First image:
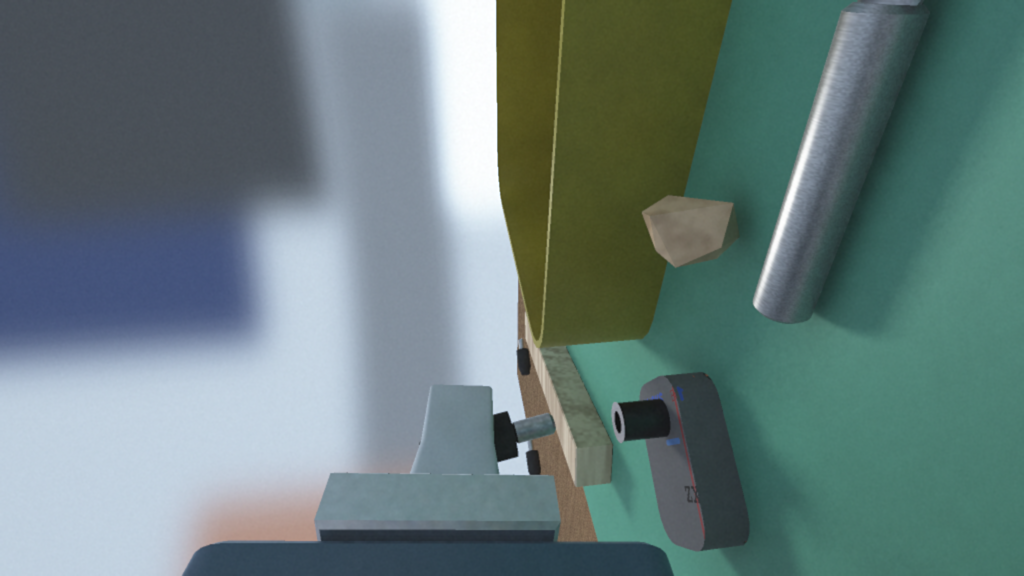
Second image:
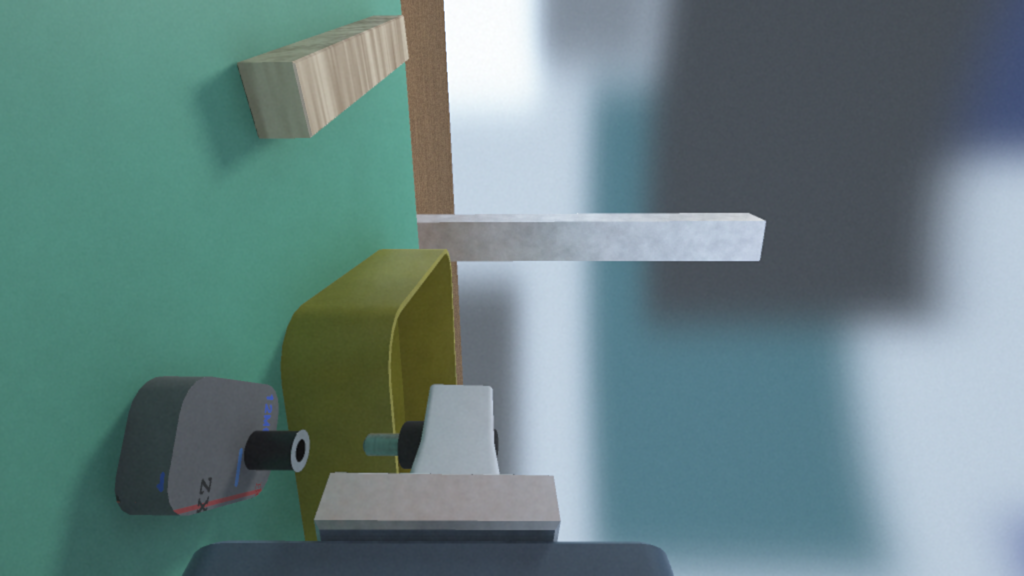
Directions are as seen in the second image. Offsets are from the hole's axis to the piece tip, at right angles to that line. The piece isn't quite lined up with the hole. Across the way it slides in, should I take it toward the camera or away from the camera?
toward

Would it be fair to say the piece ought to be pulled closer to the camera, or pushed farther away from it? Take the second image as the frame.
pulled

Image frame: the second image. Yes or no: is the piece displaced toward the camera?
No

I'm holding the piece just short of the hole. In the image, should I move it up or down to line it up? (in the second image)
down

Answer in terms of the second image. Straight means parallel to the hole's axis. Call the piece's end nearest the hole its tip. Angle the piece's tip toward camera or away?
toward
